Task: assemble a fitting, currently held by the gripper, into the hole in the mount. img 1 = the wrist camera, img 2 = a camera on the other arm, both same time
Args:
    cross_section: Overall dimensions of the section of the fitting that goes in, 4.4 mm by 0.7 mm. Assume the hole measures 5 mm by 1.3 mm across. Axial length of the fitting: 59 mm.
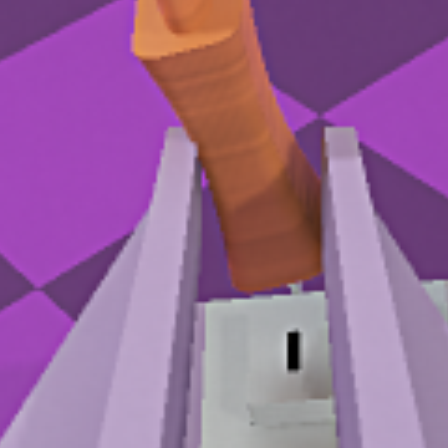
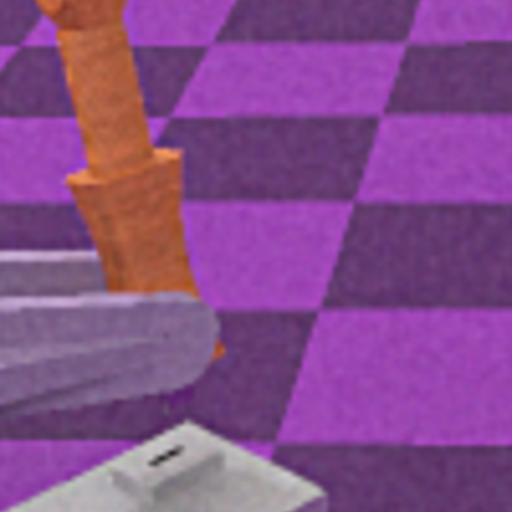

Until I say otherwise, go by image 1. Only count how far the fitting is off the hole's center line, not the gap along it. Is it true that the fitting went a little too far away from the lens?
Yes
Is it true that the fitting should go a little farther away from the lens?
No
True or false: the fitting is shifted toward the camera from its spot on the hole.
False
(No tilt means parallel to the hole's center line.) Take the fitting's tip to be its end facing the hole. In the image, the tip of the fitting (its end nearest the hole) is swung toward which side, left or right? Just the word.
right
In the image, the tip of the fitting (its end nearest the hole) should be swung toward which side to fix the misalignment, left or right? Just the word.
left
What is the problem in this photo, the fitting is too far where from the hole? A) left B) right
B
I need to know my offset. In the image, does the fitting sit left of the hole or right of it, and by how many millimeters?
Right of it, 1.3 mm
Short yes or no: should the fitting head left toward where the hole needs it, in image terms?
Yes
